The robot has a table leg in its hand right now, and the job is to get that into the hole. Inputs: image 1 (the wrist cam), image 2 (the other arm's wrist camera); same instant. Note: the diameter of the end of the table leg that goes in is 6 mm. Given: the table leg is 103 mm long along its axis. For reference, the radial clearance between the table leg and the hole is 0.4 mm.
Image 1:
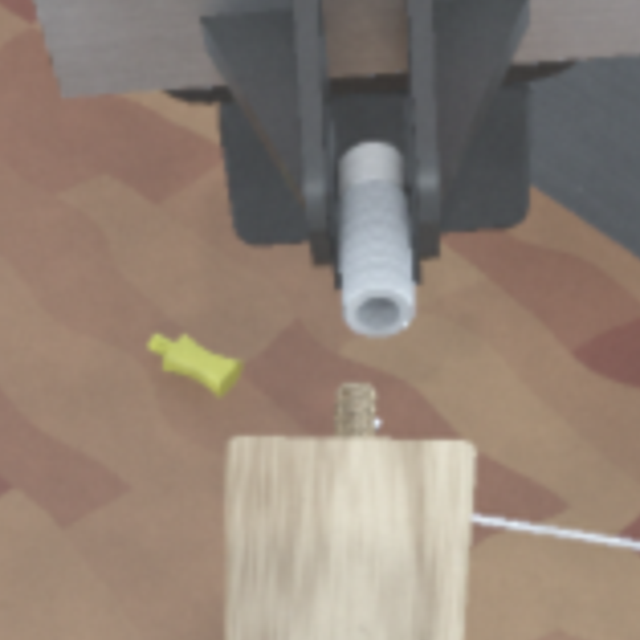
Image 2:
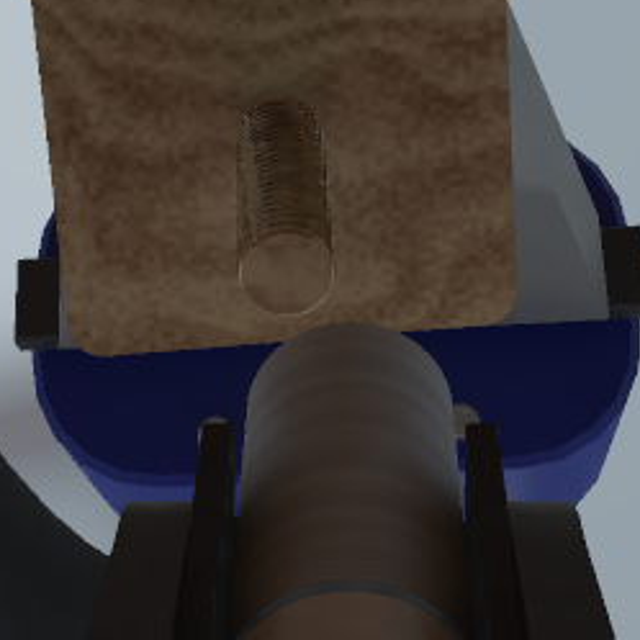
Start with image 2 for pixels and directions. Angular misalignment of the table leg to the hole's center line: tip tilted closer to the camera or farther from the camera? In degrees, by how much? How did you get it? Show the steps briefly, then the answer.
Tip at [286, 274]
30 mm back along its center line: [277, 81]
If it were straight, that would be at [299, 81]
The difference has a component of 0.0 px farther from the camera
At about 12.38 px/mm, that's 0.0 / 12.38 = 0.0 mm
Its rear end leans asin(0.0 / 30) = 0° that way
Final answer: 0 deg
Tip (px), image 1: [355, 394]
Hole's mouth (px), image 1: [378, 313]
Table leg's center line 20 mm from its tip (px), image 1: [351, 510]
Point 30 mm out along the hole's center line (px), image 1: [385, 479]
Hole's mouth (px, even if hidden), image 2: [349, 409]
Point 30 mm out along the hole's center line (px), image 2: [349, 164]
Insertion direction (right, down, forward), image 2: [0.00, 0.28, -0.96]
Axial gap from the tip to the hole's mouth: 15.0 mm
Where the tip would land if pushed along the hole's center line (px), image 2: [277, 413]
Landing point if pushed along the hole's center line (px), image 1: [353, 314]
